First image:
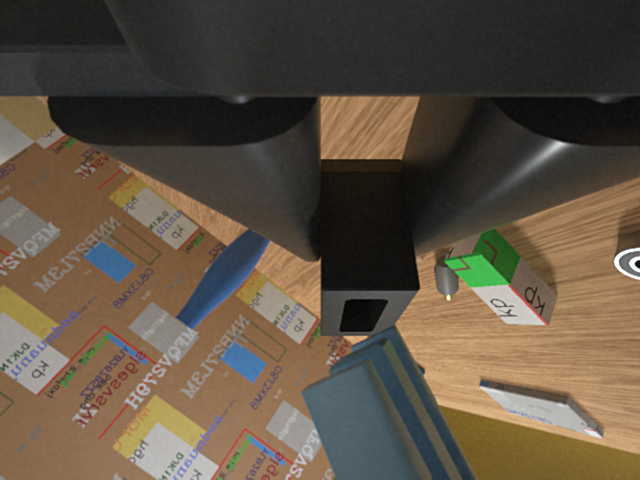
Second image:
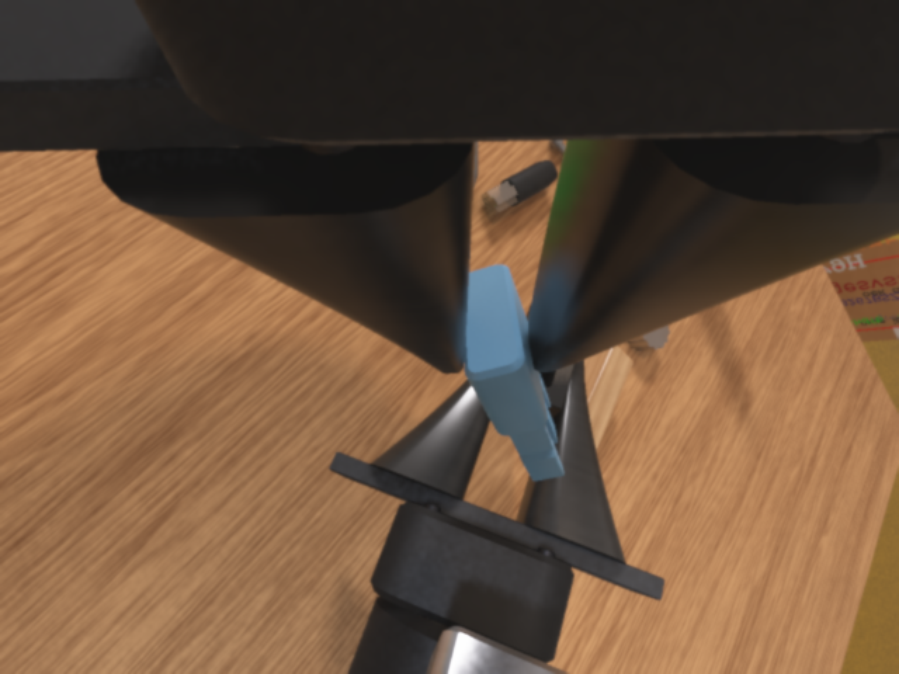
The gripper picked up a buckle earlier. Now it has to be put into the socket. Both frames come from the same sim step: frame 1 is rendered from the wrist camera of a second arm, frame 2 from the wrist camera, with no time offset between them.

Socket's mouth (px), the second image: [548, 345]
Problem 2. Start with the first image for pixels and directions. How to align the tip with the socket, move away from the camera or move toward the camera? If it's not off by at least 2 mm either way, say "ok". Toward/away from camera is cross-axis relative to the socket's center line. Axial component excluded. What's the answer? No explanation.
Away
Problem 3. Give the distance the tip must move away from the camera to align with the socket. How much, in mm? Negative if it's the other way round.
30.7
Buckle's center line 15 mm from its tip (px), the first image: [414, 466]
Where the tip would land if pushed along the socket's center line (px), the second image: [533, 444]
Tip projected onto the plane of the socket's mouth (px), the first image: [353, 260]
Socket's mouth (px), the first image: [360, 318]
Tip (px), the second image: [541, 438]
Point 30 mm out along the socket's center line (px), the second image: [570, 307]
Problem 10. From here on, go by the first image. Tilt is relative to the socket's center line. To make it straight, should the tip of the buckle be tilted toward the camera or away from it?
The tip should be tilted 18° away from the camera.
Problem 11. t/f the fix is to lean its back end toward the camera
true
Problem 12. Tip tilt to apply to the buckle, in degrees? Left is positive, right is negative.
-24°
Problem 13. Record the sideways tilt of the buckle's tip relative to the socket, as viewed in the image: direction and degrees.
Left, 24°
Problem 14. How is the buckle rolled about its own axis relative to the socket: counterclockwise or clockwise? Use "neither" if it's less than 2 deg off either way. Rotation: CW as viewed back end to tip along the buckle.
Counterclockwise
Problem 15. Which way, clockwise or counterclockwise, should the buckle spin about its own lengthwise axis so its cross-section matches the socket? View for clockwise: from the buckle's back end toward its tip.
Clockwise
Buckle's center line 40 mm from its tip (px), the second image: [499, 341]
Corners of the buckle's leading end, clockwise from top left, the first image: [299, 393], [353, 344], [395, 324], [365, 363]
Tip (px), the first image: [357, 351]
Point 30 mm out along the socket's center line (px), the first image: [370, 476]
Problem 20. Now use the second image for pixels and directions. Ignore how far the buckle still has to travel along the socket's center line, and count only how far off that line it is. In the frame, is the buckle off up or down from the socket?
down
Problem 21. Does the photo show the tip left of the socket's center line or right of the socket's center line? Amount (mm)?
Left, 6.5 mm
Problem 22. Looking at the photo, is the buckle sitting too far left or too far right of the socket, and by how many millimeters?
Too far left, 6.5 mm
